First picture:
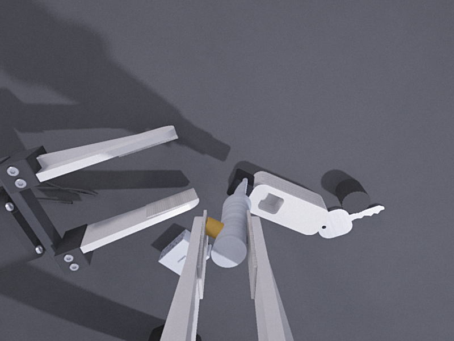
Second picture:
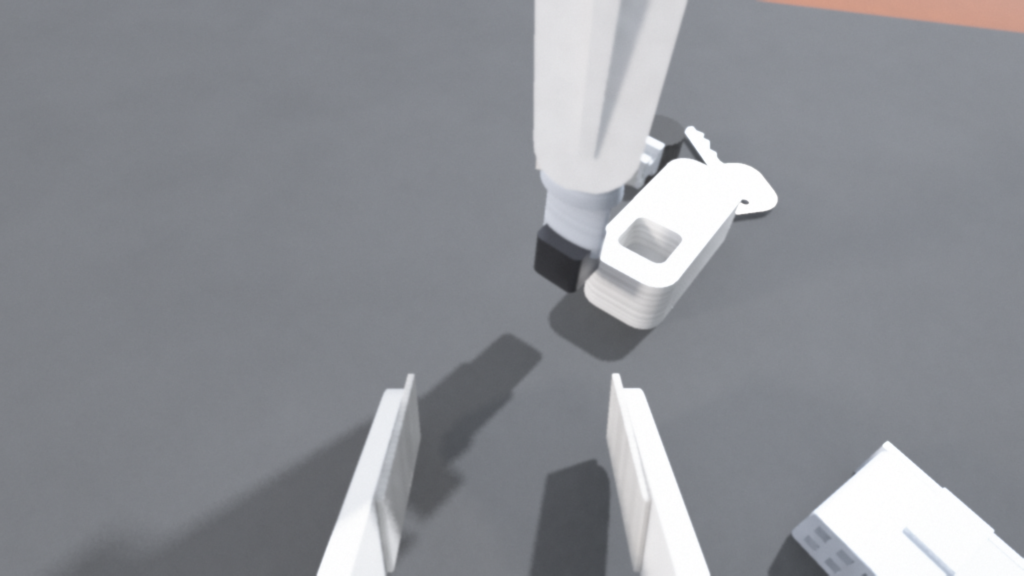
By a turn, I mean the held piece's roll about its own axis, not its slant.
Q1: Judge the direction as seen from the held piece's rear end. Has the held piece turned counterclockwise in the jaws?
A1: No
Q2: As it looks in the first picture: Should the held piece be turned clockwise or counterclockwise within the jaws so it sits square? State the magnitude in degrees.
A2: 25° counterclockwise
